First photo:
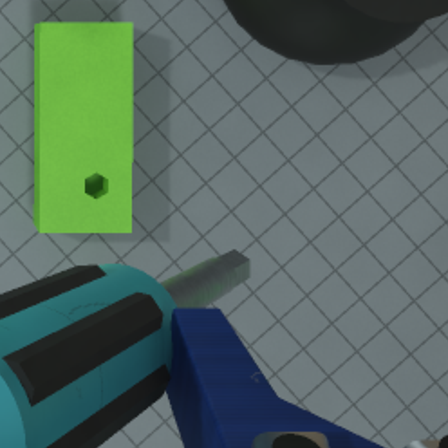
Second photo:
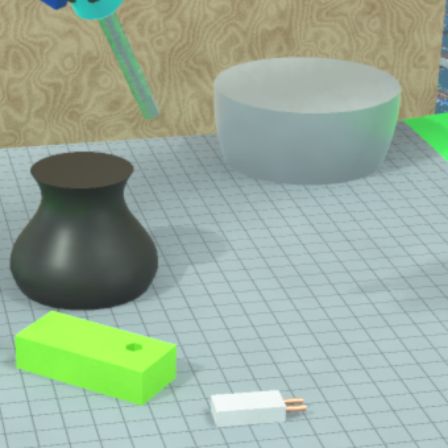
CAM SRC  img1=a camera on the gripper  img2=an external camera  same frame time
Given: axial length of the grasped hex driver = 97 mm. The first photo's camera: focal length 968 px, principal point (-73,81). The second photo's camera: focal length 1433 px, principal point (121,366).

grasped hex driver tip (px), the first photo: (234,266)
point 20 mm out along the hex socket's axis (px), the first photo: (111,197)
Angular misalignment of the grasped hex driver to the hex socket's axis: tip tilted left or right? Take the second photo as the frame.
right
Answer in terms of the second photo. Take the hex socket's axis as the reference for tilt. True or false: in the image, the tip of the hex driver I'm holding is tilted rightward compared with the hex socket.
True
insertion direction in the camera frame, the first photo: [0.00, -0.03, 1.00]
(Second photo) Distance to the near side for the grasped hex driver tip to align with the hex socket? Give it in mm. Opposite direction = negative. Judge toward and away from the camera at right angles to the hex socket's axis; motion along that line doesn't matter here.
6.5
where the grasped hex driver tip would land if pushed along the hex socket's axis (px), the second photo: (151,338)
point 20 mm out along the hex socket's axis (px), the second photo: (133,296)
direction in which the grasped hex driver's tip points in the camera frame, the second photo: [0.32, 0.53, 0.79]
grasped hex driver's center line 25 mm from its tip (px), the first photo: (188,292)
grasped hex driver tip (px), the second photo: (151,113)
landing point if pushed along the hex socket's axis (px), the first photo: (130,193)
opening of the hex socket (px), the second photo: (133,347)
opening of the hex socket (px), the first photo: (96,186)
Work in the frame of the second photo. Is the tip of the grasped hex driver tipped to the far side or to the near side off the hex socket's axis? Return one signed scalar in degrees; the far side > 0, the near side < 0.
28
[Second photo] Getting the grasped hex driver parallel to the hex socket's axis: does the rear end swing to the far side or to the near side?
far side
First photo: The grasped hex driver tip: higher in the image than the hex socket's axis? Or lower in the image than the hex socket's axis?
lower
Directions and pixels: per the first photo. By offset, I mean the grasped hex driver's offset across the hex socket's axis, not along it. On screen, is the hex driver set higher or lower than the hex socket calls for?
lower
